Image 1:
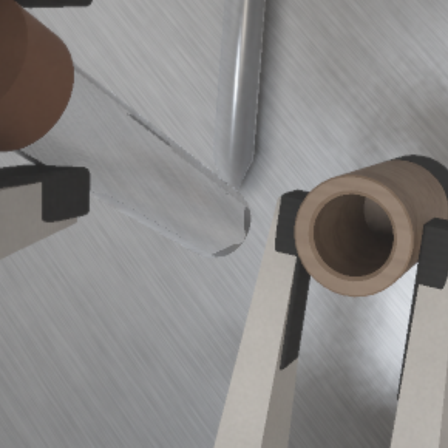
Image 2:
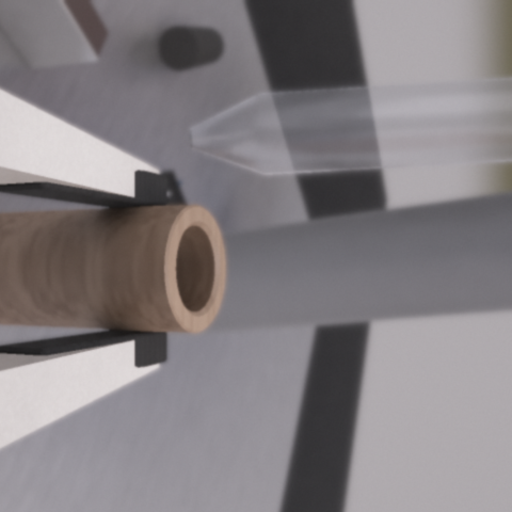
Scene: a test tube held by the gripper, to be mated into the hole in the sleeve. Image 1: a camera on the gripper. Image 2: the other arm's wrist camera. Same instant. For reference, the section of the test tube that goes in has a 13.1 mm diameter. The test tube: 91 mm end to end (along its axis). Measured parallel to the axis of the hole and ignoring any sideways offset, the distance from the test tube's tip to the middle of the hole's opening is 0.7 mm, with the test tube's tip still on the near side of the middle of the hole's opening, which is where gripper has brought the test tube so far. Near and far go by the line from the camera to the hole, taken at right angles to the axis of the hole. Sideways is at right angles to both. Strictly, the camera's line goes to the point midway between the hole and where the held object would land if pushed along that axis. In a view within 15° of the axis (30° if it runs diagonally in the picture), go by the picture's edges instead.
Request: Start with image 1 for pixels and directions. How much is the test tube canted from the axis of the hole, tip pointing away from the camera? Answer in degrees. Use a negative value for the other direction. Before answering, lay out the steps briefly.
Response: Tip at (237, 235)
50 mm back along its center line: (124, 160)
If it were straight, that would be at (112, 283)
The difference has a component of 48.8 px towards the camera
At about 6.36 px/mm, that's 48.8 / 6.36 = 7.7 mm
Its tail end leans asin(7.7 / 50) = 9° that way, so its tip points away from the camera
Answer: 9
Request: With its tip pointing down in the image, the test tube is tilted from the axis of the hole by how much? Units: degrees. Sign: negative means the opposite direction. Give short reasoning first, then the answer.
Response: Tip at (237, 235)
50 mm back along its center line: (124, 160)
If it were straight, that would be at (112, 283)
The difference has a component of 107.0 px up in the image
At about 7.1 px/mm, that's 107.0 / 7.1 = 15.1 mm
Its tail end leans asin(15.1 / 50) = 18° that way, so its tip points down in the image
Answer: 18
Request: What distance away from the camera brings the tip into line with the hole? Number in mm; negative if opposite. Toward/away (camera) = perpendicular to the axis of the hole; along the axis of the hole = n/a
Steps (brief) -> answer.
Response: Image 1: tip at (237, 235), hole at (352, 235)
Image 2: tip at (190, 138), hole at (199, 268)
Let g be the gap along the axis, d the offset away from image 1's camera, and s the offset downward in image 1
s ≈ -8.6 mm
In image 1 it looks 18.6 mm out along the axis: 0.28 g + 0.96 d + 0.08 s = 18.6
In image 2 it looks -1.4 mm out along the axis: 0.89 g - 0.27 d - 0.38 s = -1.4
Solving: g = 0.8 mm, d = 19.9 mm
Answer: -19.9
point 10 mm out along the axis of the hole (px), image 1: (337, 243)
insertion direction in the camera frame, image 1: [0.36, 0.03, 0.93]
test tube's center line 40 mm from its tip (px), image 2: (438, 124)
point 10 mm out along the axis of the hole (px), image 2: (253, 268)
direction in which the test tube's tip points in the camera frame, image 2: [-1.00, 0.05, 0.06]
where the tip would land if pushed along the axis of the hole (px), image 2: (187, 139)
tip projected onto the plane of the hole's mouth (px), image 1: (238, 234)
